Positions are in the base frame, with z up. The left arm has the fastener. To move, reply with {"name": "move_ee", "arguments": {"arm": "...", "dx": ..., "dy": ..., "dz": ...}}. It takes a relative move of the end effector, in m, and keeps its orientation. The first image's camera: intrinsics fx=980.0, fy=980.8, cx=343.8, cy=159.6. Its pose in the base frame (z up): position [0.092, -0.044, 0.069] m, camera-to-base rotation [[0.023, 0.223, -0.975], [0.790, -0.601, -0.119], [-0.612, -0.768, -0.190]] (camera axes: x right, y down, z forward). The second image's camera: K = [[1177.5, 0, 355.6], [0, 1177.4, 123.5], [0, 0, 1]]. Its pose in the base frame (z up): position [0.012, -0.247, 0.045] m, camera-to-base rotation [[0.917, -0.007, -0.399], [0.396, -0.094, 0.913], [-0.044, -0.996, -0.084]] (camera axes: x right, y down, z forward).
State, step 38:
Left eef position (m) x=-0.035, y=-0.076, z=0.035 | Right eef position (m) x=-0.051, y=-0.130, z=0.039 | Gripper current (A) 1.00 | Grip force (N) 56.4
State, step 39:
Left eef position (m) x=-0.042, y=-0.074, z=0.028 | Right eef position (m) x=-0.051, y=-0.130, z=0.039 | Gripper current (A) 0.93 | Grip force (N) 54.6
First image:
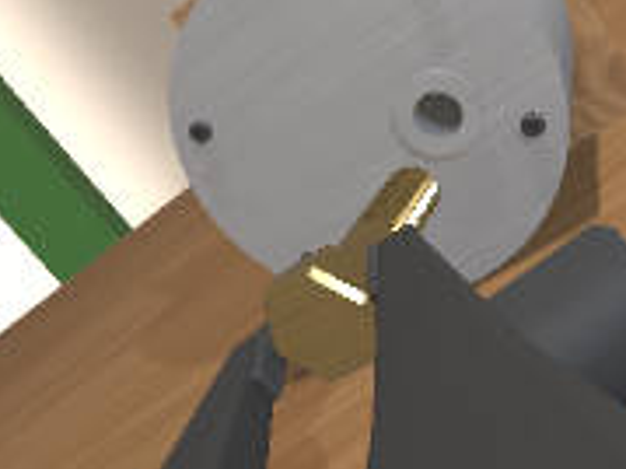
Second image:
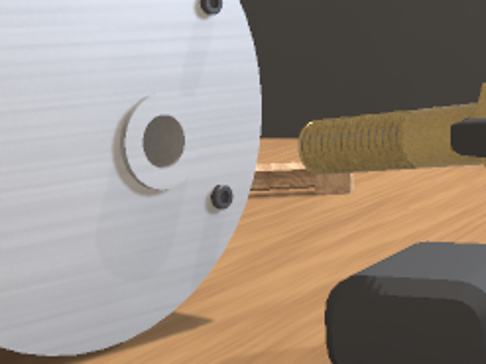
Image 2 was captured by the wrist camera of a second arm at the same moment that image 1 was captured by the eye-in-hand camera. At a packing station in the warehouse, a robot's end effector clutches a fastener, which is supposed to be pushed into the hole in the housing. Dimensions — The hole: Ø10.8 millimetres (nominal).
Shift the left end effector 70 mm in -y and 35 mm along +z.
{"name": "move_ee", "arguments": {"arm": "left", "dx": 0.000, "dy": -0.070, "dz": 0.035}}
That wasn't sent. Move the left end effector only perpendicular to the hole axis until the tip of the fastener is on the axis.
{"name": "move_ee", "arguments": {"arm": "left", "dx": -0.001, "dy": -0.002, "dz": 0.000}}
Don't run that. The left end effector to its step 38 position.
{"name": "move_ee", "arguments": {"arm": "left", "dx": 0.007, "dy": -0.002, "dz": 0.007}}
